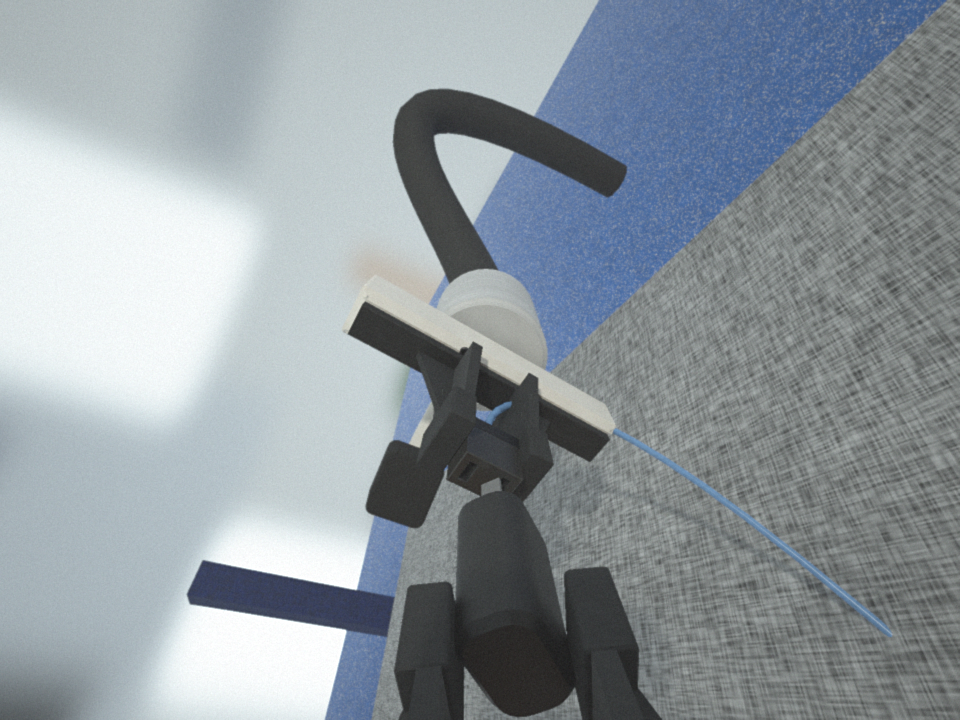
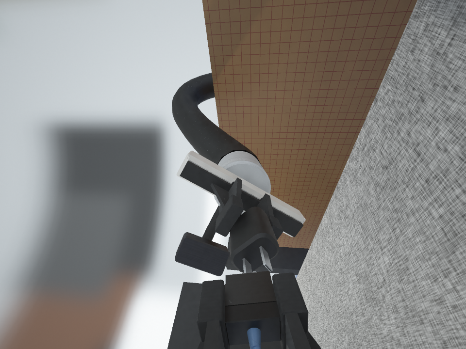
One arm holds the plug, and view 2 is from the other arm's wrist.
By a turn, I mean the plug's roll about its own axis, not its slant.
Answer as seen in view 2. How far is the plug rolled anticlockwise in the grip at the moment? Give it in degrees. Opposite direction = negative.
-20
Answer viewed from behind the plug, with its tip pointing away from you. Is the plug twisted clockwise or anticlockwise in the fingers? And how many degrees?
anticlockwise, 20°
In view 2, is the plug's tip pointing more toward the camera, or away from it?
toward
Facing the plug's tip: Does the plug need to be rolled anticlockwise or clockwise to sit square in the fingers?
anticlockwise
